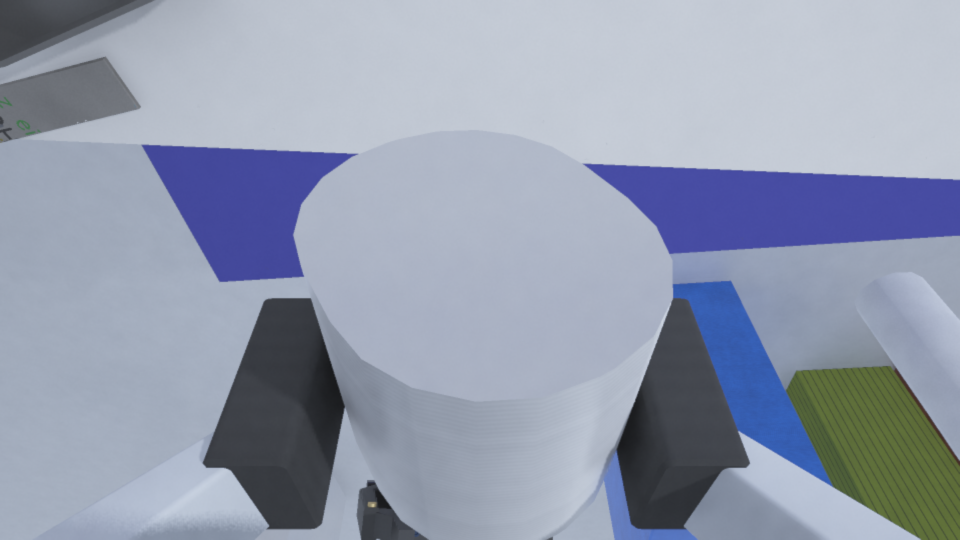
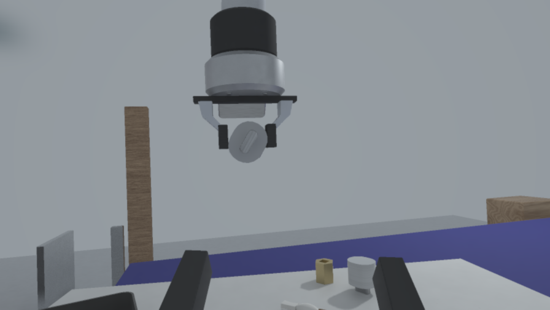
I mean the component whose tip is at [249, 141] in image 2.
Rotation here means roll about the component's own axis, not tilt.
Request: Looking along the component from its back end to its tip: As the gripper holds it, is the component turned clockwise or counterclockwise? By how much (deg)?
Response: Counterclockwise, 31°
